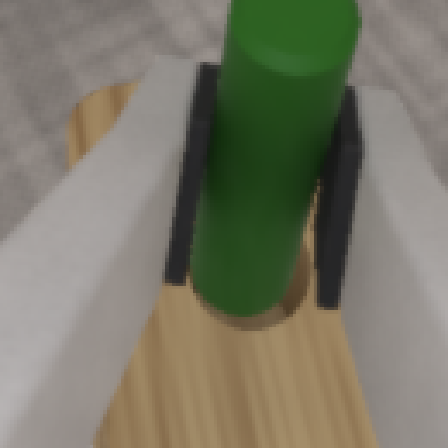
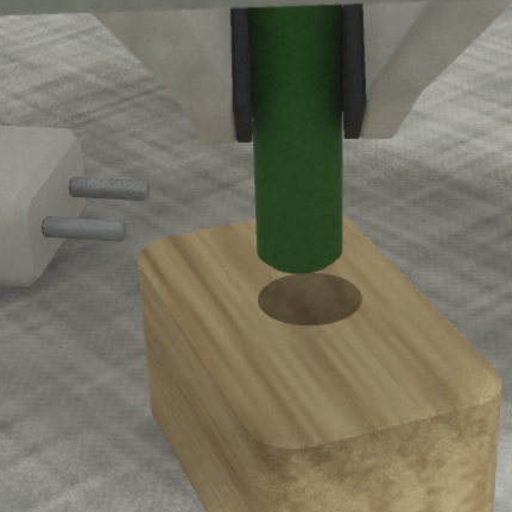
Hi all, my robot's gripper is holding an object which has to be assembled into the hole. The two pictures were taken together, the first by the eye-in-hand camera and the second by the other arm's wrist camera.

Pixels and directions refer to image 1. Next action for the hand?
Shift the object 5.2 mm further from the camera. Then guide it straight in.
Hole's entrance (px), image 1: (250,265)
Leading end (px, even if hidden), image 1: (241,266)
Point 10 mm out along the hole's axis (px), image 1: (257,229)
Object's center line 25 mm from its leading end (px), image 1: (262,166)
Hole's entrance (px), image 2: (309,298)
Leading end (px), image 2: (299,257)
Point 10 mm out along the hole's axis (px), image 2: (309,243)
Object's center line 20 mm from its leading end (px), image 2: (297,136)
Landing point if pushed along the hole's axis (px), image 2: (300,315)
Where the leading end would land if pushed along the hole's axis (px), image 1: (233,302)
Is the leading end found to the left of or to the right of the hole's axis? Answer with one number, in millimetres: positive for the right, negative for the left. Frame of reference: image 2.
-1.4
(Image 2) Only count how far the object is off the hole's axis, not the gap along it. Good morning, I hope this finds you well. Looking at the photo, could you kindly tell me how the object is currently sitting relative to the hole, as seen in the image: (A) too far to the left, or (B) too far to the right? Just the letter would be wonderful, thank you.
A
